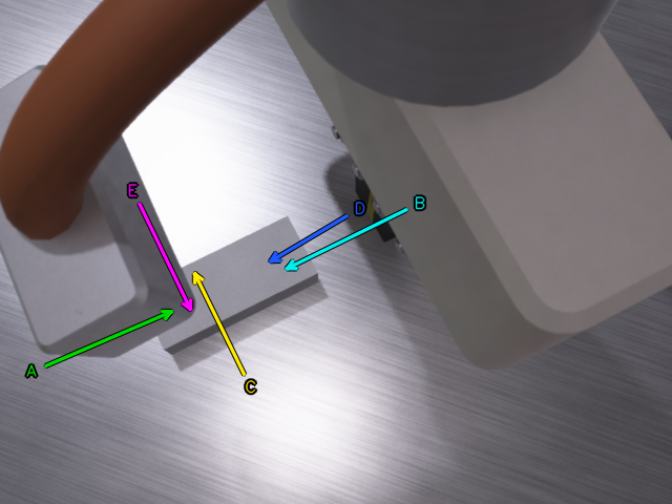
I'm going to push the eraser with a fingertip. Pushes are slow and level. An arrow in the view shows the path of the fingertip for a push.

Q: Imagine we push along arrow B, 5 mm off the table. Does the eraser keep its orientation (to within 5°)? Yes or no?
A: Yes
